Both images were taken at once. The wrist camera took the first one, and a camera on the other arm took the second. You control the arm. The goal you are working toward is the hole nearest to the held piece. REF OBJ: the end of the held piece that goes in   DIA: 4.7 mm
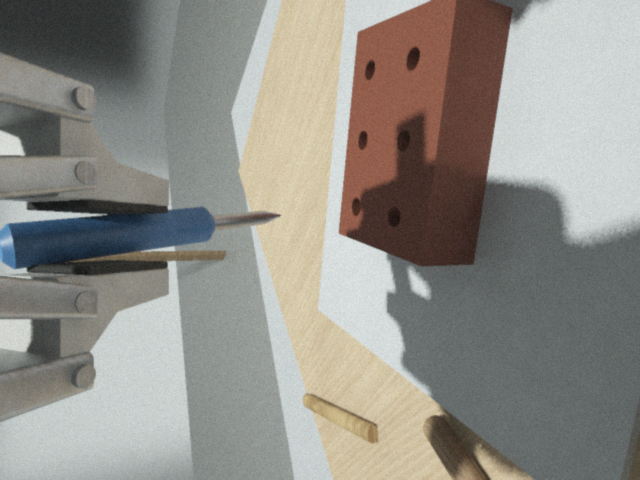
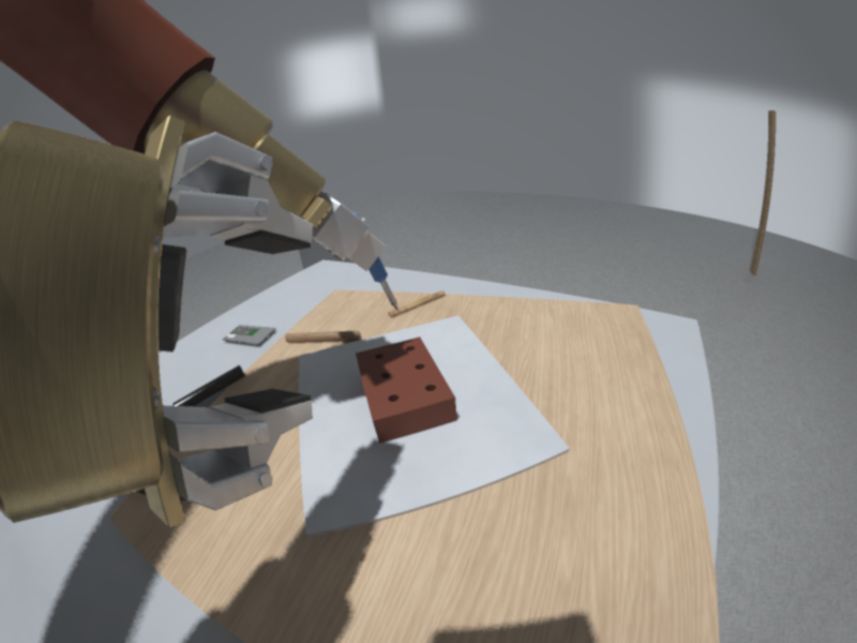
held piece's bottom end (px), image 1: [280, 215]
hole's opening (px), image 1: [355, 206]
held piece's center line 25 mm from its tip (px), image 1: [214, 223]
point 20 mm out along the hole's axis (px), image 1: [308, 205]
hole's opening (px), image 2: [410, 348]
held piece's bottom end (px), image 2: [398, 310]
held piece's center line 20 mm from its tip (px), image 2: [386, 288]
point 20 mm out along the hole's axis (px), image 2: [407, 325]
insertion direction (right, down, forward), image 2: [0.10, 0.86, 0.50]
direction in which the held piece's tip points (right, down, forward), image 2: [0.38, 0.80, 0.47]
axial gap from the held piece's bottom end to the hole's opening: 32.1 mm
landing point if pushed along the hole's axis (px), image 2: [404, 347]
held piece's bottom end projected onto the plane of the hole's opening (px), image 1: [360, 217]
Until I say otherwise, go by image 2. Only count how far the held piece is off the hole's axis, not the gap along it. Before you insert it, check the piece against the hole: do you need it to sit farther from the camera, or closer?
Closer
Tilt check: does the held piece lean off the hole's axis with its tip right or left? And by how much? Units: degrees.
16 deg right
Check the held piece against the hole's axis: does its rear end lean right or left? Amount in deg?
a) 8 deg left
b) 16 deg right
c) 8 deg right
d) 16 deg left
d
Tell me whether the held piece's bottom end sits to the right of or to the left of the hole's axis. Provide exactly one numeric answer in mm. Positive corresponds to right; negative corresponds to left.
-4.7
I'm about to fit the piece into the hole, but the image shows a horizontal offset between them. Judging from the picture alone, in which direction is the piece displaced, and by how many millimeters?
Left, 4.7 mm.
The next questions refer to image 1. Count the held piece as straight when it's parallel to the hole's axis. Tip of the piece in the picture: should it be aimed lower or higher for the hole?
lower
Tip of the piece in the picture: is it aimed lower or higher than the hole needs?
higher
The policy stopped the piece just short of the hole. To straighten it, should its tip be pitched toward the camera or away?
Its tip should be pitched toward the camera.
